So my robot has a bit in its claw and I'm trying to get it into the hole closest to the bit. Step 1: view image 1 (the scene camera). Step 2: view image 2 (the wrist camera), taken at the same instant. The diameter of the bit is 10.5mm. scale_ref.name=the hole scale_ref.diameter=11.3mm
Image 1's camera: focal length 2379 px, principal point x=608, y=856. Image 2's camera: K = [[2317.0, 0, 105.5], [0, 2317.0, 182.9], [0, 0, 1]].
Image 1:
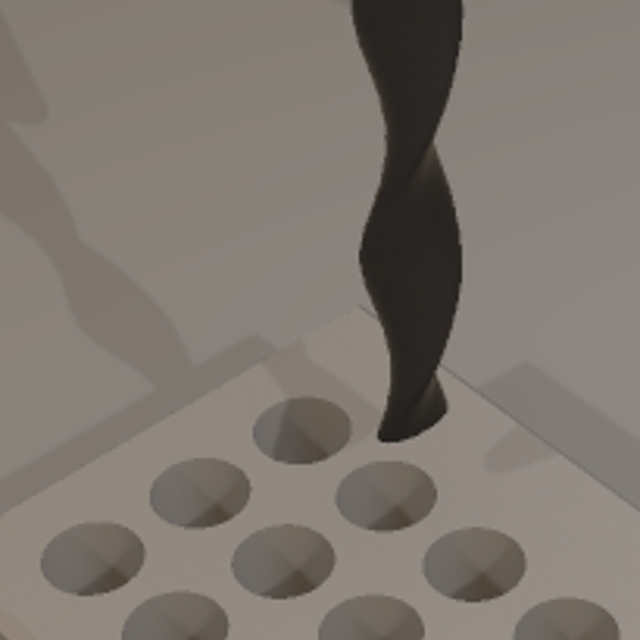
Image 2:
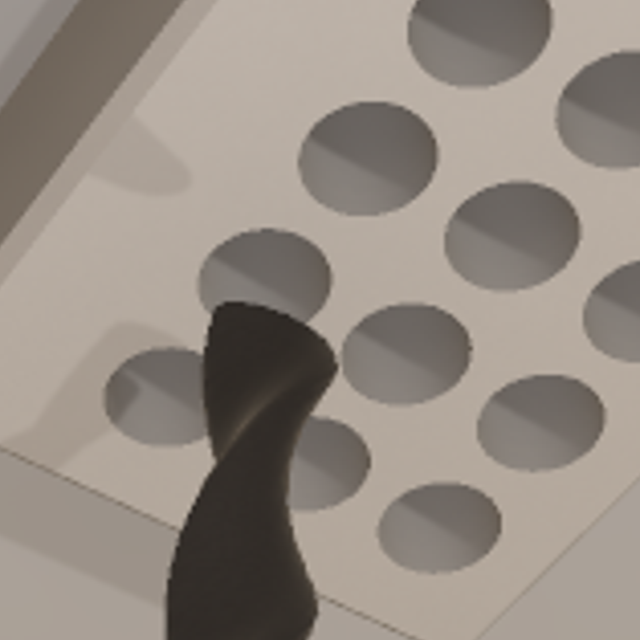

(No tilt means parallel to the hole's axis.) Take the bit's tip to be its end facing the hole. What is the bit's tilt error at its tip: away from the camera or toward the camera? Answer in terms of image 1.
The tip is off by 7.7° toward the camera.
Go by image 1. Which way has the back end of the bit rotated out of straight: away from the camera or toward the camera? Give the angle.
Away from the camera, 7.7°
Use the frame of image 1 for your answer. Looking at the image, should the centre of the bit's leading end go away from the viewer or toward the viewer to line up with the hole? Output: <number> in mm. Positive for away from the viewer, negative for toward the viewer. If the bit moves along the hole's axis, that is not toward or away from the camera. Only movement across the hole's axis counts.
1.1
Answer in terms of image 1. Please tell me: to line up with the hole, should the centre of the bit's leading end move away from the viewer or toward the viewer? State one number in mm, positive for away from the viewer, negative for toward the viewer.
1.1
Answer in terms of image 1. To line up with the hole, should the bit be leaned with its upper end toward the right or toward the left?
Its upper end should be leaned toward the left.
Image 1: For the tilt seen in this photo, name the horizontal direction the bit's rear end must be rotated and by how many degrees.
Left, 3.4°
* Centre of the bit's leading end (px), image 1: x=412, y=420
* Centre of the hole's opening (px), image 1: x=386, y=495
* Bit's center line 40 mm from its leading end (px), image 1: x=408, y=67
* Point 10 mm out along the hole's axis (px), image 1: x=379, y=427
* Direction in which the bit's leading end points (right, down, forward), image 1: [-0.05, 0.72, 0.70]
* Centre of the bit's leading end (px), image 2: x=274, y=335
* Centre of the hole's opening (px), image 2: x=264, y=283
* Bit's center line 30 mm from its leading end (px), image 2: x=241, y=605
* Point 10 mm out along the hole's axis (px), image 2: x=273, y=359
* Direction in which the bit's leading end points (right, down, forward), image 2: [0.13, -0.56, 0.82]
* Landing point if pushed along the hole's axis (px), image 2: x=263, y=246
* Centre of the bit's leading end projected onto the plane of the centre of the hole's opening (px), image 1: x=419, y=500
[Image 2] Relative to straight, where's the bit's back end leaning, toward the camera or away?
It's leaning toward the camera.
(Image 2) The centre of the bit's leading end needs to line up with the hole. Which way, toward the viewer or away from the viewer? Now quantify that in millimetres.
Away, 3.8 mm
